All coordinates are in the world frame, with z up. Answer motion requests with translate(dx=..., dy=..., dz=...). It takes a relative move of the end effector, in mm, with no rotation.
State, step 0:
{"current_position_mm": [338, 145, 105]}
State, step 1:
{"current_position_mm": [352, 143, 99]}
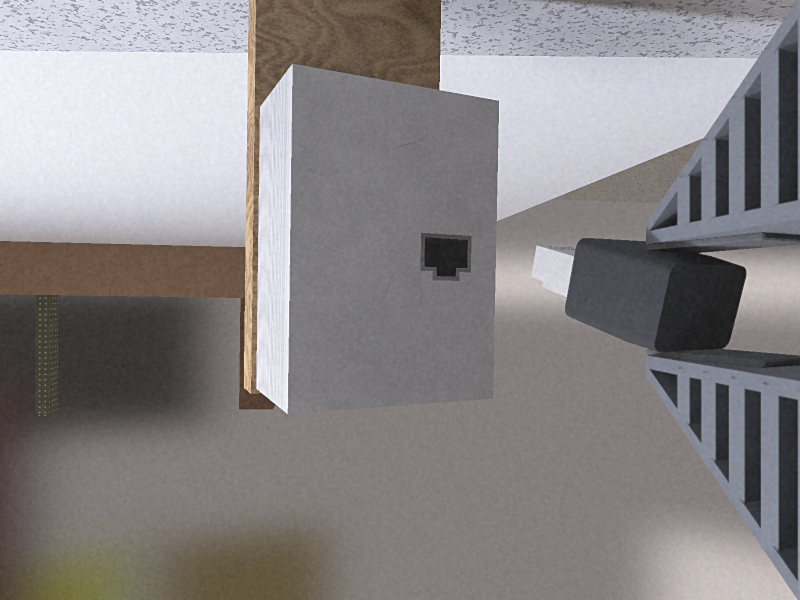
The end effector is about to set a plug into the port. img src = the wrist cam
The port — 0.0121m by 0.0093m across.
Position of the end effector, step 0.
[338, 145, 105]
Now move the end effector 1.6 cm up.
translate(dx=0, dy=0, dz=16)
